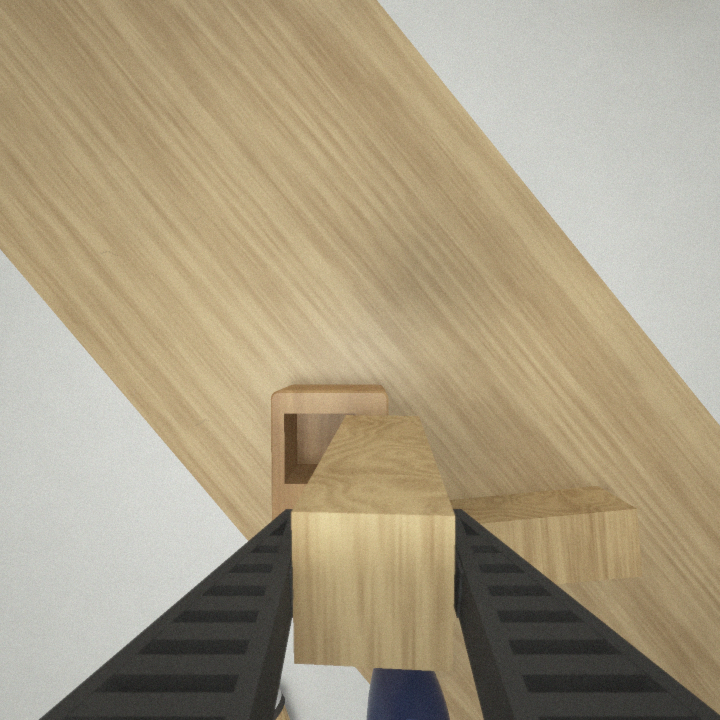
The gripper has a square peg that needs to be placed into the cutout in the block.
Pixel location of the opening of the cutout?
(319, 448)
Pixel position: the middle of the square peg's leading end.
(382, 451)
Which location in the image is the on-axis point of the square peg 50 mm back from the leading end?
(378, 498)
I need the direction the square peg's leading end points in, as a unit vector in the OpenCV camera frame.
[0.06, -0.08, 0.99]
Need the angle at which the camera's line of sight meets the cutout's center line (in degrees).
15°
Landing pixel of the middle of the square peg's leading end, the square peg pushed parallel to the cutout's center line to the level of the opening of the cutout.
(381, 449)
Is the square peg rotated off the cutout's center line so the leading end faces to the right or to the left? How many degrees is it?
Right, 3°
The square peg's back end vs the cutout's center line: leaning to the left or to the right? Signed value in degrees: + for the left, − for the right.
+3
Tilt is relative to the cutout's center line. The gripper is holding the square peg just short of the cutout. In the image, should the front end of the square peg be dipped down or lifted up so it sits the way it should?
down
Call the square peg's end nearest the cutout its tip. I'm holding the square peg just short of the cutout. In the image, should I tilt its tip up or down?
Down
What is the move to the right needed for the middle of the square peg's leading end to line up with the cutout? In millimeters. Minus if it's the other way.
-27
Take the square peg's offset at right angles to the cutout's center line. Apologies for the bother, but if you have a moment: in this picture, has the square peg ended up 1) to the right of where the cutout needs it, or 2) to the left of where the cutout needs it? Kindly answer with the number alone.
1
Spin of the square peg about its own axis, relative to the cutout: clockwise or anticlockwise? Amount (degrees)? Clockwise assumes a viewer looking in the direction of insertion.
0°
